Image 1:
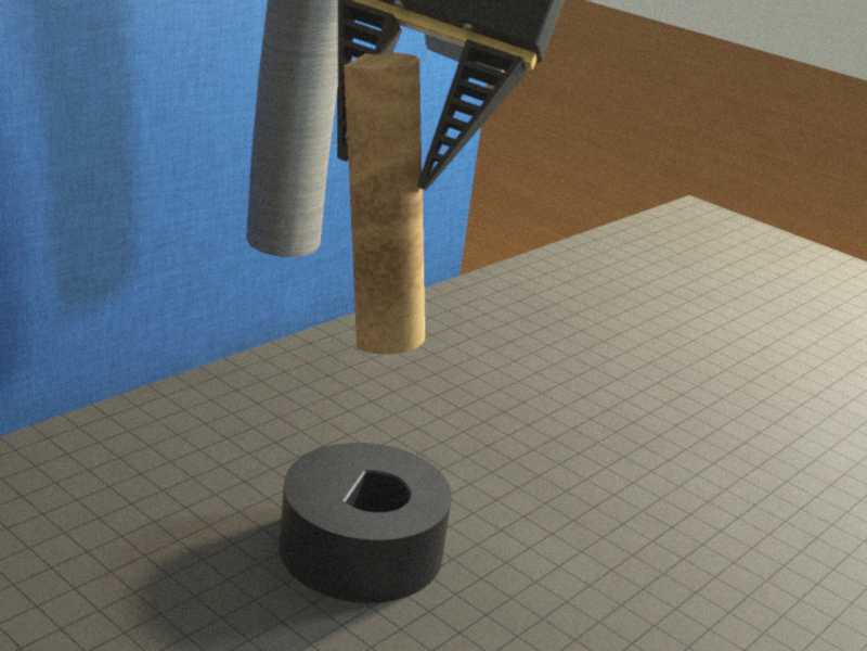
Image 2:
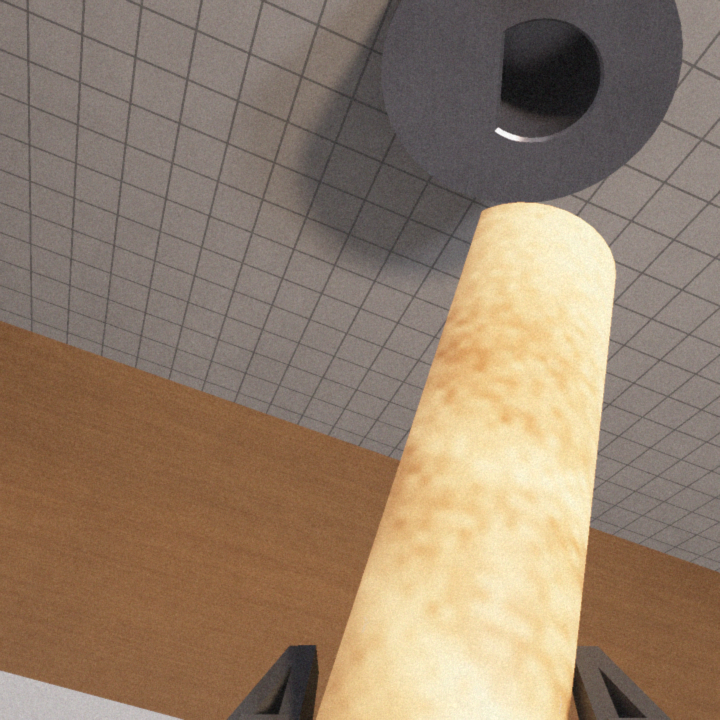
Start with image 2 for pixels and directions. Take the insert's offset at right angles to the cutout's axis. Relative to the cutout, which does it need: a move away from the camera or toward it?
away
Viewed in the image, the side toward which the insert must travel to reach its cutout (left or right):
Right
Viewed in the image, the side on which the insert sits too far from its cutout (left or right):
Left
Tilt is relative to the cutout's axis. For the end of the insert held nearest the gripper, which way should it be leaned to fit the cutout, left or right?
right
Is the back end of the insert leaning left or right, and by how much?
Left, 8°
